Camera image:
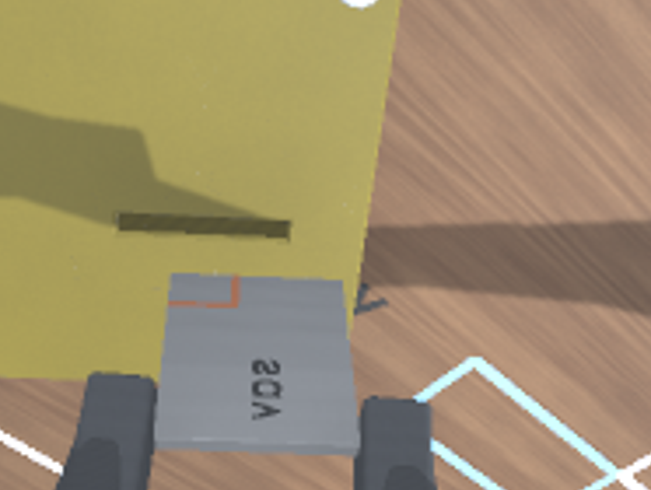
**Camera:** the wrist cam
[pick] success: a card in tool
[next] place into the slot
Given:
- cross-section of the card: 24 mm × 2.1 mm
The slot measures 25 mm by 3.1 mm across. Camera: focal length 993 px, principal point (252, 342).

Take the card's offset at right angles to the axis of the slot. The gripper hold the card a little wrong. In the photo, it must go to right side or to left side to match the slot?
Left side

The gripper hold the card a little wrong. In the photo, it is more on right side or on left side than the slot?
Right side

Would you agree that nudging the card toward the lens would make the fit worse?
No

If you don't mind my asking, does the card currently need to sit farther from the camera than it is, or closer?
closer

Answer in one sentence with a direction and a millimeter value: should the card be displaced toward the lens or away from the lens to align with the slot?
It should be displaced 2.7 mm toward the lens.
